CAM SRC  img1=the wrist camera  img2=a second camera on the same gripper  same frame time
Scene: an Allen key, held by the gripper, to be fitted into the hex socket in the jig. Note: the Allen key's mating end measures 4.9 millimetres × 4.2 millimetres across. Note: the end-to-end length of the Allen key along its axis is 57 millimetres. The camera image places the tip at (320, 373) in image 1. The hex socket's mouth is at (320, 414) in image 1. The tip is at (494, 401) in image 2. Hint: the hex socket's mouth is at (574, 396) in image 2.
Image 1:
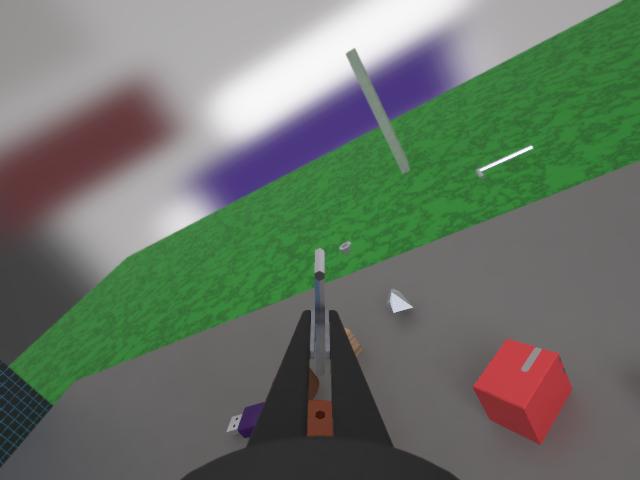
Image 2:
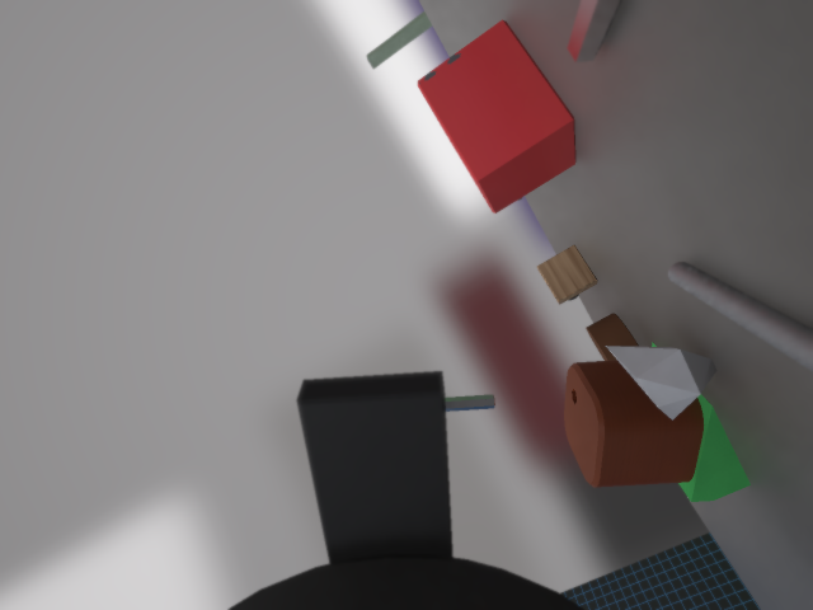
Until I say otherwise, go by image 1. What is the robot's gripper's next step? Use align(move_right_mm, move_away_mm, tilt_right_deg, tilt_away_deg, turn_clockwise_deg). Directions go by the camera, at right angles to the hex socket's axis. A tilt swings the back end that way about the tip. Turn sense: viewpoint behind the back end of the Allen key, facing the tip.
align(-0.1, 0.2, 0, 0, 0)
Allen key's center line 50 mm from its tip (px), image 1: (319, 282)
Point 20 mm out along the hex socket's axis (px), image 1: (320, 385)
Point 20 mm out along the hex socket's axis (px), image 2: (516, 399)
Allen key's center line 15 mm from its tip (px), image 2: (451, 404)
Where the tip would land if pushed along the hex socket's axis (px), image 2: (574, 396)
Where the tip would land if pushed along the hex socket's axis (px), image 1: (320, 415)
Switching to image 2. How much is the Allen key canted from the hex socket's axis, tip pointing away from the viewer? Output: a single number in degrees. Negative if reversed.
0
